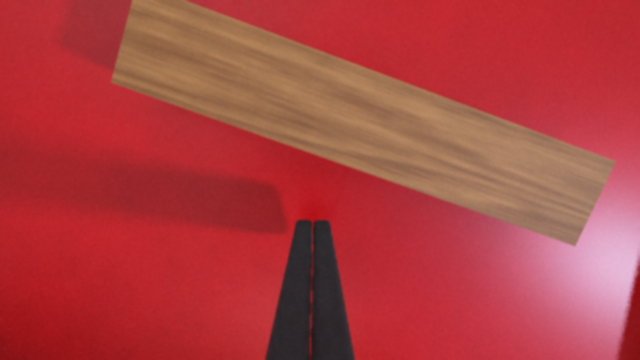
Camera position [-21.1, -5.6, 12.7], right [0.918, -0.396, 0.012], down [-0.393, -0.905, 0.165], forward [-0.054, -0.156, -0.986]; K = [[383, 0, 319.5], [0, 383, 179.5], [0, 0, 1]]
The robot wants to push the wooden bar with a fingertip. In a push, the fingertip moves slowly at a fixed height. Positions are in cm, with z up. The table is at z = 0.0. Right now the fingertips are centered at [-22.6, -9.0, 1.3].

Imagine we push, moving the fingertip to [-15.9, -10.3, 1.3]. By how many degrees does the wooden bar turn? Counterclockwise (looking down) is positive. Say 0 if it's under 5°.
11
